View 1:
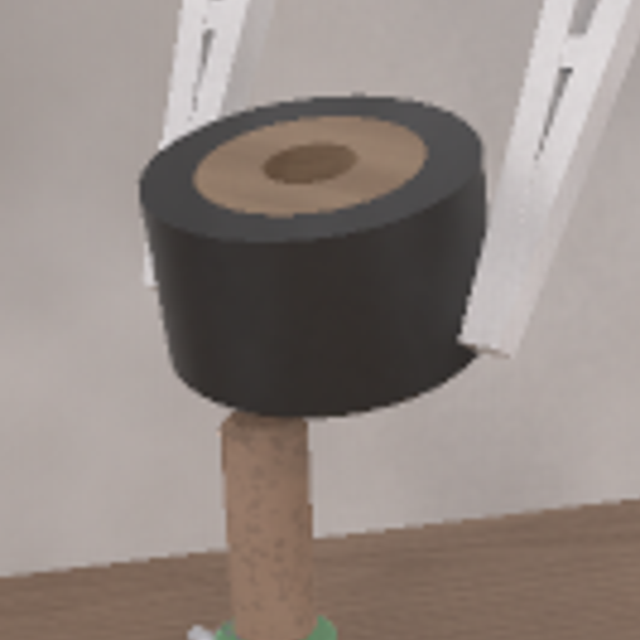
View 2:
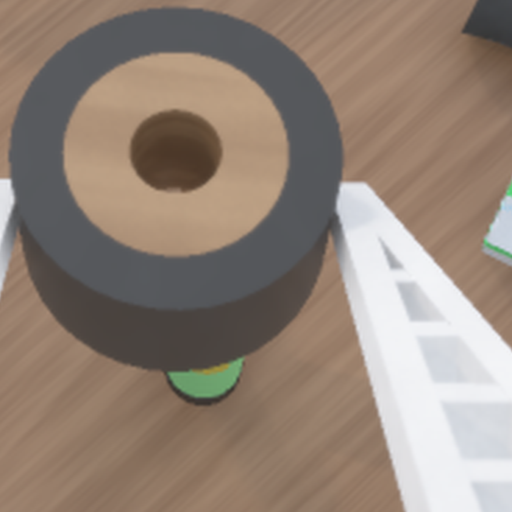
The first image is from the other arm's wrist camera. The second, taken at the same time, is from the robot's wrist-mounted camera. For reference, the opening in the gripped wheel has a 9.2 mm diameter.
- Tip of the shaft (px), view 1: (263, 416)
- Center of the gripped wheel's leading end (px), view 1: (333, 336)
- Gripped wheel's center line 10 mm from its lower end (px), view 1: (321, 246)
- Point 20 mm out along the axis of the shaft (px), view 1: (252, 225)
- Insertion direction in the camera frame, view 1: [0.02, 0.90, 0.43]
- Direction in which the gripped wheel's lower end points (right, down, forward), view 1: [0.10, 0.83, 0.54]
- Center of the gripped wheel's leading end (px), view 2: (173, 227)
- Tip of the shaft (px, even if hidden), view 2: (220, 196)
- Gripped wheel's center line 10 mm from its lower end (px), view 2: (174, 188)
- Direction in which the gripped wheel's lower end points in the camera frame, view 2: [0.01, 0.48, 0.88]
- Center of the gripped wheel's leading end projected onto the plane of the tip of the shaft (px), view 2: (173, 244)
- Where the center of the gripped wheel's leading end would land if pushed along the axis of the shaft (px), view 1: (336, 405)
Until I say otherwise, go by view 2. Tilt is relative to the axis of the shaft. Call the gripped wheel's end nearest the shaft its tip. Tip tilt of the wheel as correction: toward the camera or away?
As correction, the tip should be tilted 9° away from the camera.
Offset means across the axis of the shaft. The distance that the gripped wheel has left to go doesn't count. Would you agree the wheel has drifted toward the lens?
Yes
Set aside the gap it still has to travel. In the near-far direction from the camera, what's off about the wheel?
It's too near the camera.
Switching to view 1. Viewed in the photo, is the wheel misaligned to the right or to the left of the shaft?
Right
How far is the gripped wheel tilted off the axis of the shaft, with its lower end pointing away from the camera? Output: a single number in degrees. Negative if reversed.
7
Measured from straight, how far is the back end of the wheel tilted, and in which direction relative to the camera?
7°, toward the camera
